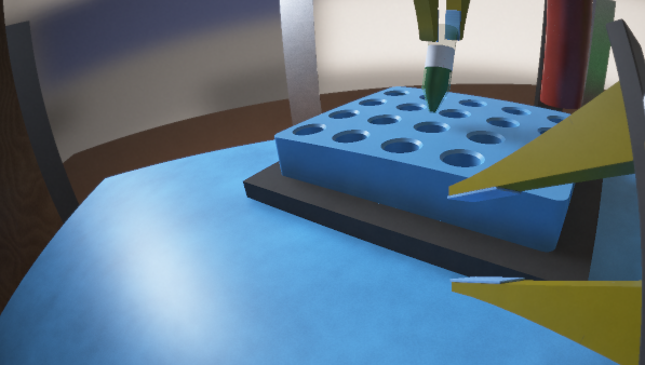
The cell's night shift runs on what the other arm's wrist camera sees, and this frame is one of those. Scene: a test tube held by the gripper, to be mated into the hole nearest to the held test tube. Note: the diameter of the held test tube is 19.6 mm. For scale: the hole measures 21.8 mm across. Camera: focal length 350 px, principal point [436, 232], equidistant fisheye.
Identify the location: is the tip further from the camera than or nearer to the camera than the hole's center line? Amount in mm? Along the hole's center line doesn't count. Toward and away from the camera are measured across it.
Can't tell exactly from this view: probably between 3 mm nearer and 7 mm further. A closer look or another angle would help.

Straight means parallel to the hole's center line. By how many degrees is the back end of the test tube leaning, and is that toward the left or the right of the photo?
7°, toward the right.

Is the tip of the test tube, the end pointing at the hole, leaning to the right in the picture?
No

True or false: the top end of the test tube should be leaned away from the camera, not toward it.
False

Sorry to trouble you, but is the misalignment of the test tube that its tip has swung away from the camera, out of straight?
No

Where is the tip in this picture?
[432, 112]

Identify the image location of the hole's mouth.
[431, 126]

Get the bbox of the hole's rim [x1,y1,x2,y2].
[416, 122, 447, 131]

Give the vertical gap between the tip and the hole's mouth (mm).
9 mm

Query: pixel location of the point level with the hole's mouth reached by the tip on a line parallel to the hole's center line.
[432, 124]

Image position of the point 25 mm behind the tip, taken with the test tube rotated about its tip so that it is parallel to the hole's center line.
[433, 78]
